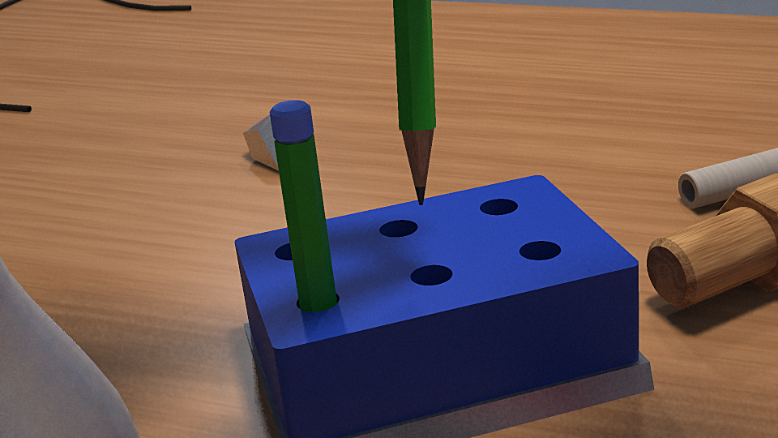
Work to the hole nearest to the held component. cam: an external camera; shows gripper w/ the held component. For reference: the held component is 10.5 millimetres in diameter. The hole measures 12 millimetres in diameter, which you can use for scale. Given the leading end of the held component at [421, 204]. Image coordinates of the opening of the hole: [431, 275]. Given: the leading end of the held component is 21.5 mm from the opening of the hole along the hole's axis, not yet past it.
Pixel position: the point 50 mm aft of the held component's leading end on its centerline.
[412, 20]

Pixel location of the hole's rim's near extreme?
[432, 285]

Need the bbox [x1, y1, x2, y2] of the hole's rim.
[410, 265, 452, 285]

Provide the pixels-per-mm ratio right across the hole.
3.5

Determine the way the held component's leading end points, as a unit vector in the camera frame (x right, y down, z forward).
[0.05, 0.98, 0.20]

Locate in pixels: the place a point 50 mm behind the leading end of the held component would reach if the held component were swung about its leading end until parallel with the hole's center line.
[404, 27]

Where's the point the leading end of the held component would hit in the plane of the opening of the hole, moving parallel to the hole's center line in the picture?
[427, 273]

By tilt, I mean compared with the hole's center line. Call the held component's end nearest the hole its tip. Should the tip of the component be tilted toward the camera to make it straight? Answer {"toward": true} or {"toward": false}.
{"toward": false}

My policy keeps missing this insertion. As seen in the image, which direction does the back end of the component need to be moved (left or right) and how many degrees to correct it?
Left, 3 degrees
